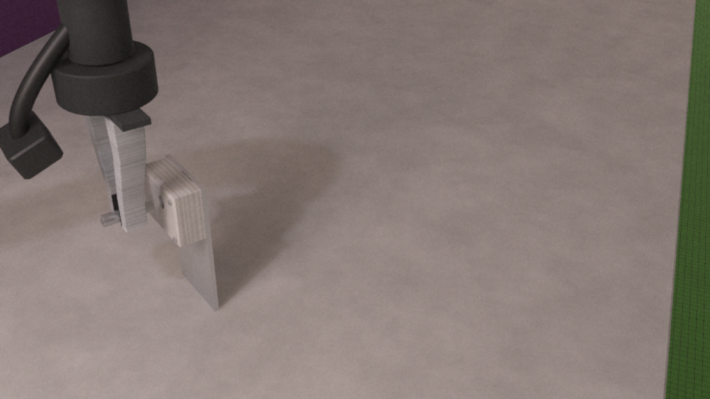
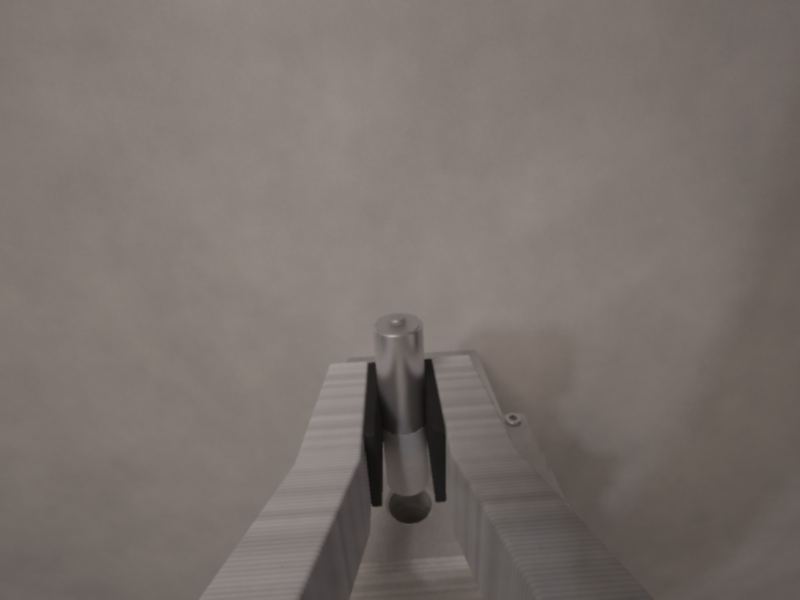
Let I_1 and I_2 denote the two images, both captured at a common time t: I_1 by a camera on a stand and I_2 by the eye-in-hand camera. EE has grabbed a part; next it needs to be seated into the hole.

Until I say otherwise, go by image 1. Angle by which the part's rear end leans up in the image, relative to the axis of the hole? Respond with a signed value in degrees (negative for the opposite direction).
0
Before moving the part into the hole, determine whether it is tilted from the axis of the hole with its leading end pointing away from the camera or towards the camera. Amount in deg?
0°
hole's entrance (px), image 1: (161, 201)
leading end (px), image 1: (152, 204)
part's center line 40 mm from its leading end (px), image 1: (106, 219)
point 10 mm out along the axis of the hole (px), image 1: (150, 205)
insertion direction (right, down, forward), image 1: [0.81, -0.31, 0.50]
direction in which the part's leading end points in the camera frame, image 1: [0.81, -0.31, 0.50]
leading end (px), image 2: (407, 479)
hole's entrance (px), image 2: (410, 501)
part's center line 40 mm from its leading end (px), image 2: (398, 339)
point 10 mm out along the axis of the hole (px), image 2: (408, 473)
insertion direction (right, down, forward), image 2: [0.05, 0.92, 0.40]
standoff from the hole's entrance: 8 mm
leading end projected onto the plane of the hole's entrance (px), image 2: (409, 501)
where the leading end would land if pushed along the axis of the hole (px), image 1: (161, 201)
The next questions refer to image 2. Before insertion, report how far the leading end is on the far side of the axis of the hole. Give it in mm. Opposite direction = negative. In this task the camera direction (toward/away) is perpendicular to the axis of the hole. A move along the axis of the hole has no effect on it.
0
